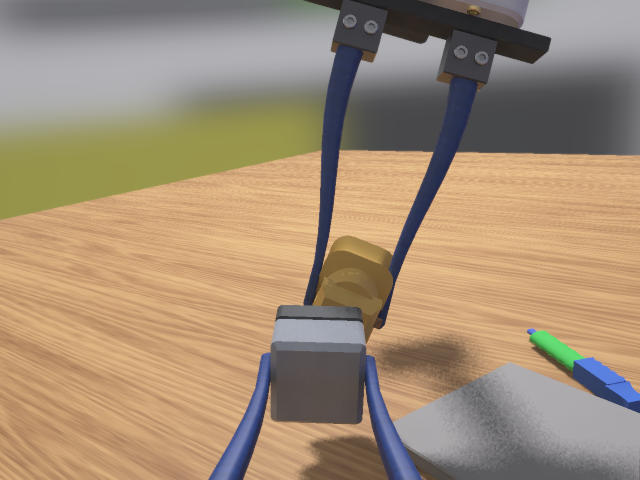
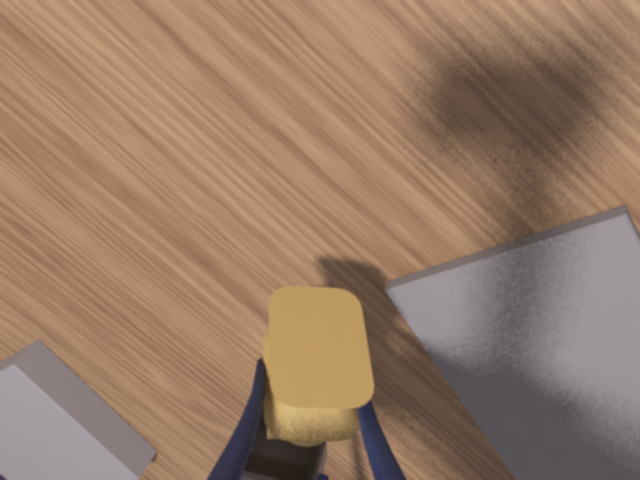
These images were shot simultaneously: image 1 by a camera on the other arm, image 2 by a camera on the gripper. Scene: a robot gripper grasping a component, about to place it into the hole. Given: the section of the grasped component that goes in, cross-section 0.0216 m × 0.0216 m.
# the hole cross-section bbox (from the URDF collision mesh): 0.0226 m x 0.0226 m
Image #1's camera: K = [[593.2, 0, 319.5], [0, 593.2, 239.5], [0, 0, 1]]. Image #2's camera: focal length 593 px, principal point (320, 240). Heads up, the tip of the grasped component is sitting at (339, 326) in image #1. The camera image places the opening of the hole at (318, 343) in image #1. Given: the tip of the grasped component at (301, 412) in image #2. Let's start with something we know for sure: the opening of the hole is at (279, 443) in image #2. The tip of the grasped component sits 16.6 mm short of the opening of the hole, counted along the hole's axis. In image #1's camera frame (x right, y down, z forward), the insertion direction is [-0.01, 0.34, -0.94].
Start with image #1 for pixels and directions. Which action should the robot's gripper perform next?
Tilt the component's back end 9° to the left, pivoting on its tip. Twist it 18° clockwise, as seen from its back end. Shift the component 7 mm to the left and 3 mm nearer to the camera. Then slide it straight in.
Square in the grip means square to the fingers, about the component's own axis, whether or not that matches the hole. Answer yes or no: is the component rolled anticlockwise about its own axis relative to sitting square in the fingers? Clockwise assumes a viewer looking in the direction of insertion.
Yes
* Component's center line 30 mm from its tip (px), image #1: (350, 290)
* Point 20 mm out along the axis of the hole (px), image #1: (319, 314)
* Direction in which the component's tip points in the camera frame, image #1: [-0.17, 0.33, -0.93]
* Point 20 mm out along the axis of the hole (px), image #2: (276, 408)
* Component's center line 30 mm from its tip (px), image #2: (316, 354)
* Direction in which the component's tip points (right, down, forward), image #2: [-0.15, 0.71, 0.68]
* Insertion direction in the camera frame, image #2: [0.00, 0.75, 0.66]
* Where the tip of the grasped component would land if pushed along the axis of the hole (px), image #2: (302, 441)
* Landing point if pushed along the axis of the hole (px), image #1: (340, 351)
